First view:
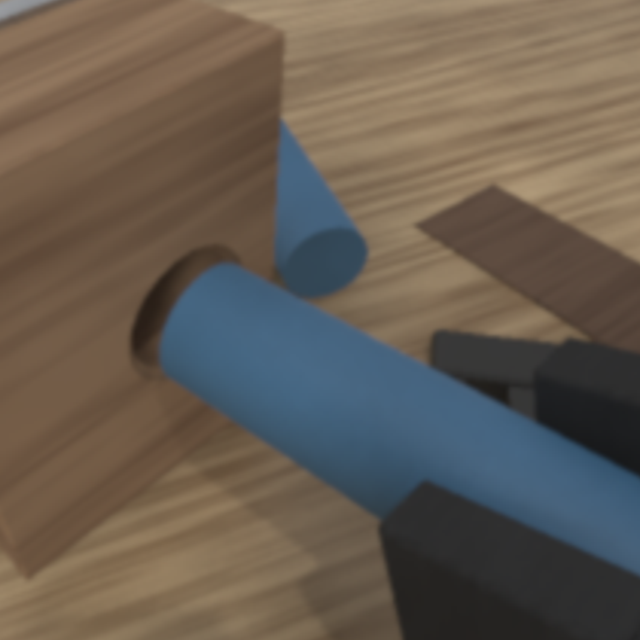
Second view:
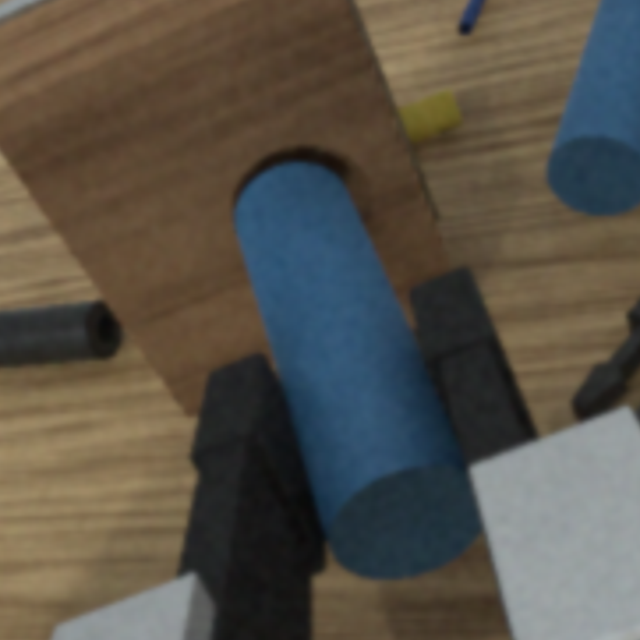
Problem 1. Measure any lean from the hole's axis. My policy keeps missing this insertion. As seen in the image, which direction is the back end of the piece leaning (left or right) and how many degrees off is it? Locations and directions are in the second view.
Right, 4.7 degrees
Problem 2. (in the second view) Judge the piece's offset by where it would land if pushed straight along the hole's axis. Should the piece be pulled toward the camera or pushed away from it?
pushed
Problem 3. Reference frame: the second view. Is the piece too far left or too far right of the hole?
left
